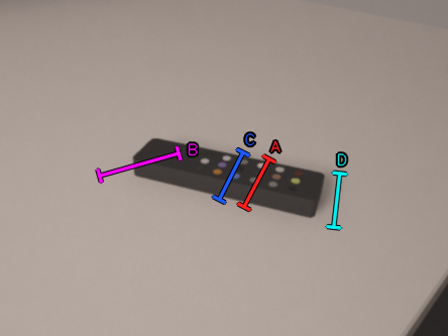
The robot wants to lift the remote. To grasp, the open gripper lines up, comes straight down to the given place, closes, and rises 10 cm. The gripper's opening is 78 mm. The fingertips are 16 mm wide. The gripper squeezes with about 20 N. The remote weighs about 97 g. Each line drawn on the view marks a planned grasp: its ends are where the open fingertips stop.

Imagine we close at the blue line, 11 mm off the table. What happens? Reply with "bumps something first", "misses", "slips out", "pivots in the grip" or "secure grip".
secure grip
